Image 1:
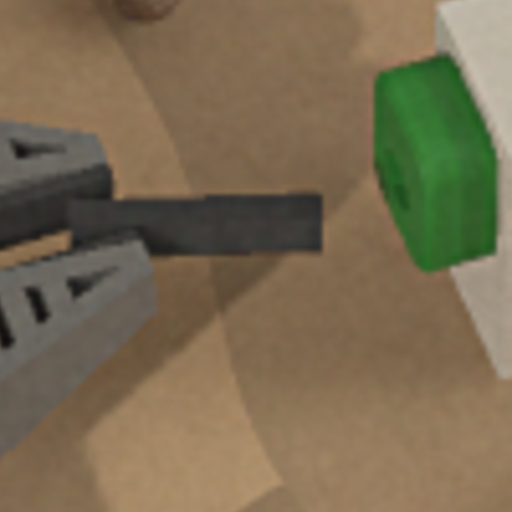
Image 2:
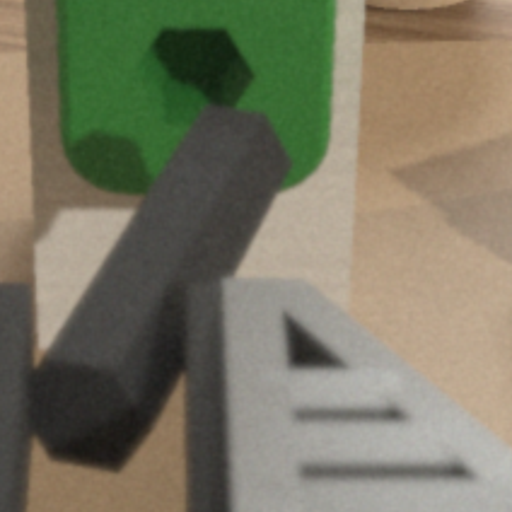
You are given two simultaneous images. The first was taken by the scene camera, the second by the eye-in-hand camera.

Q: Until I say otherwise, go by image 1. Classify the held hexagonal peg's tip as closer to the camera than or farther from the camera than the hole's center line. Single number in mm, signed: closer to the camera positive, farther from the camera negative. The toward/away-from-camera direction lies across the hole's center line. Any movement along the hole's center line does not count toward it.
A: 1.4

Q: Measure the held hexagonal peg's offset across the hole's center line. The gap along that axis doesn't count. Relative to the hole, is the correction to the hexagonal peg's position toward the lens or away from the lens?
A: Away from the lens

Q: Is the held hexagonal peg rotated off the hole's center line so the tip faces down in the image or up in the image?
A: Down

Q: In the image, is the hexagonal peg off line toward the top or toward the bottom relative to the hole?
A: Toward the bottom

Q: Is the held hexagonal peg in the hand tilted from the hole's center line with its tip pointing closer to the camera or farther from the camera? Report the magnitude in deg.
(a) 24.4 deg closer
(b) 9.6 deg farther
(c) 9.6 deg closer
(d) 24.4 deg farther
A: c
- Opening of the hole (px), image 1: (397, 181)
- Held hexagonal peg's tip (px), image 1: (321, 222)
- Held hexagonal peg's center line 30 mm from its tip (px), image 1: (73, 230)
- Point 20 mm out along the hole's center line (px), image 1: (241, 225)
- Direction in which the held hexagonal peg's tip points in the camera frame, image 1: [1.00, -0.03, 0.07]
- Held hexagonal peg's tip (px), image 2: (235, 154)
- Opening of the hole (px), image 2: (193, 76)
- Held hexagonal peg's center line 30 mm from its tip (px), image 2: (84, 412)
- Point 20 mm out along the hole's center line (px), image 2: (196, 226)
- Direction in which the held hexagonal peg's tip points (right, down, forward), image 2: [0.29, -0.49, 0.82]
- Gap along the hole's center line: 10.7 mm
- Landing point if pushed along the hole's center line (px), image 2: (231, 78)
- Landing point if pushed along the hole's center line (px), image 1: (404, 198)

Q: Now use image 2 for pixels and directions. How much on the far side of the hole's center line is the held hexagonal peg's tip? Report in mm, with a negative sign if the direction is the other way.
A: 0.3
